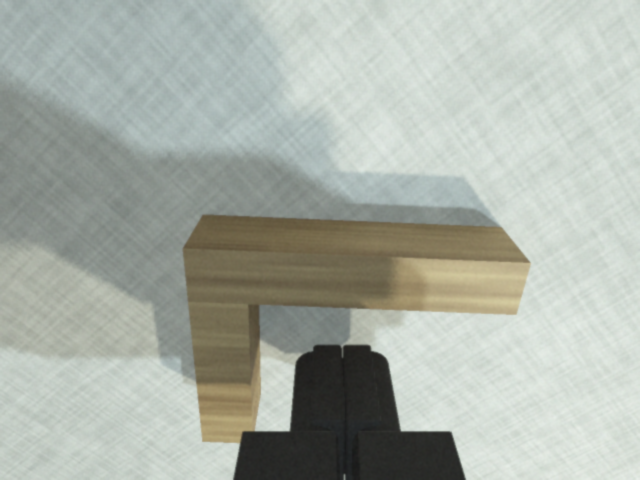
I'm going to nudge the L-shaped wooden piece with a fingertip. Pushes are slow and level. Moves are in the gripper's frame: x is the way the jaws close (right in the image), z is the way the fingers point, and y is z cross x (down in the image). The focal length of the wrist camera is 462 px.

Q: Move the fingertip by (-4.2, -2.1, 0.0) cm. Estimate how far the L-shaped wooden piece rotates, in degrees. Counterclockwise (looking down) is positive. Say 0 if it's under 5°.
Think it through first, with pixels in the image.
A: The push goes from (341, 375) to (205, 323).
In the image, it goes mostly left.
The center of mass is at (303, 299). Projected to the push's height, it's at (302, 306).
The push's line passes below the center of mass.
Pushing left, below the center of mass, turns it clockwise.
Answer: -24
